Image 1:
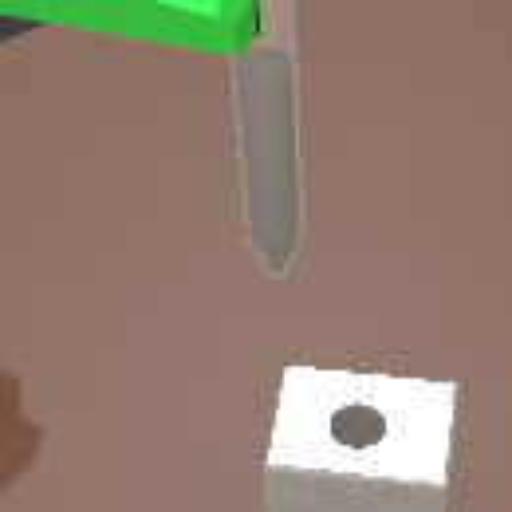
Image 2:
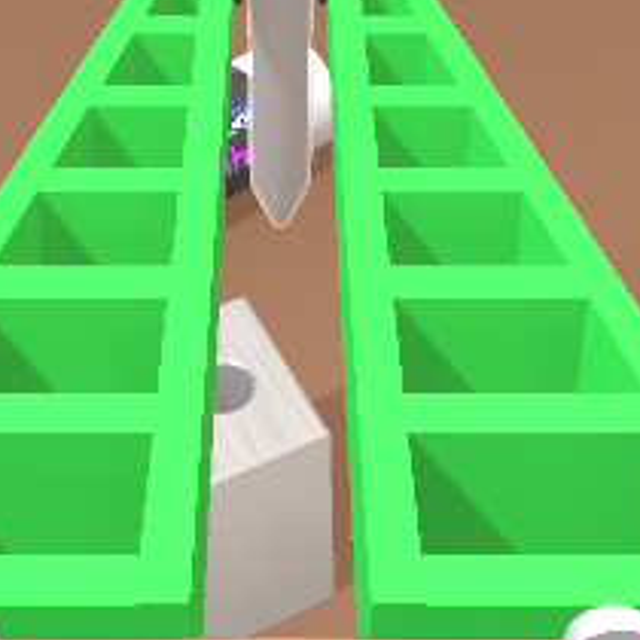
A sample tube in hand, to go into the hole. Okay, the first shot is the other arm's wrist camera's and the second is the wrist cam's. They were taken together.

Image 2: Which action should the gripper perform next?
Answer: Move the sample tube 9.4 mm to the left and 9.5 mm away from the viewer. Then slide it straight in.
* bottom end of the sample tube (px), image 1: (277, 274)
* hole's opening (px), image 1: (358, 425)
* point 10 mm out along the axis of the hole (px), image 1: (359, 386)
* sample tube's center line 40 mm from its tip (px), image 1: (262, 53)
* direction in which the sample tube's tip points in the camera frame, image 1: [0.03, 0.59, 0.80]
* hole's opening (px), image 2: (223, 386)
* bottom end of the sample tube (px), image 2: (280, 223)
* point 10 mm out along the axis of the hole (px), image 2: (220, 337)
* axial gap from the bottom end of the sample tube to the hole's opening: 39.4 mm
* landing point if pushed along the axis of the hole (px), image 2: (288, 433)
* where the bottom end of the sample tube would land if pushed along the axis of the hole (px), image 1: (281, 440)

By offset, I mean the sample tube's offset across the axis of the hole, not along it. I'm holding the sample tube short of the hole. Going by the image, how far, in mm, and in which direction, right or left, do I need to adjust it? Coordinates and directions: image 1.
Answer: 13.0 mm, right

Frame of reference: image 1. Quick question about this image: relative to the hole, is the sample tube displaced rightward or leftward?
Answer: It's displaced leftward.
